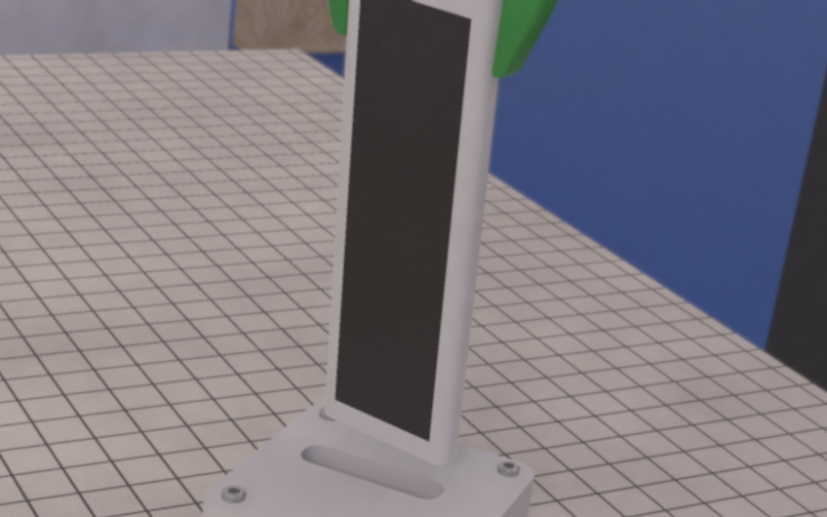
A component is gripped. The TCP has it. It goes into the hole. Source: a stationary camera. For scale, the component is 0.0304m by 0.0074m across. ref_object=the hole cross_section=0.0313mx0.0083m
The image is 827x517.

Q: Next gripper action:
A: Tilt the component's rear end 2° right and 8° to the far side, pivoting on its tip. Twist it 9° counterclockwise, as seen from its rear end. Move the component 3 mm left and 2 mm to the near side. Then guide it straight in.
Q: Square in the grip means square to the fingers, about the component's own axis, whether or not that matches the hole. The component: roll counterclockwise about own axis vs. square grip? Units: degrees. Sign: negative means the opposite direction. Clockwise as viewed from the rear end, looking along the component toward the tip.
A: 0
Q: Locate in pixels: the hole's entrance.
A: (371, 471)
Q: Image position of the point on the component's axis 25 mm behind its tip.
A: (398, 328)
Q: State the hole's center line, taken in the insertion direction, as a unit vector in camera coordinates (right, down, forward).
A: [-0.12, 0.92, 0.38]
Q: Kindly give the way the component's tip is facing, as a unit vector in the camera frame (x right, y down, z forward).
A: [-0.07, 0.86, 0.51]
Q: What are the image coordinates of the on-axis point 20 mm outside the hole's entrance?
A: (382, 384)
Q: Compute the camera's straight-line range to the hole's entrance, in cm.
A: 34.6 cm
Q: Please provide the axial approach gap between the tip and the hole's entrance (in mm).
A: 8
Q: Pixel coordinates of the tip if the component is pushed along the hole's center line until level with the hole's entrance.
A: (385, 468)
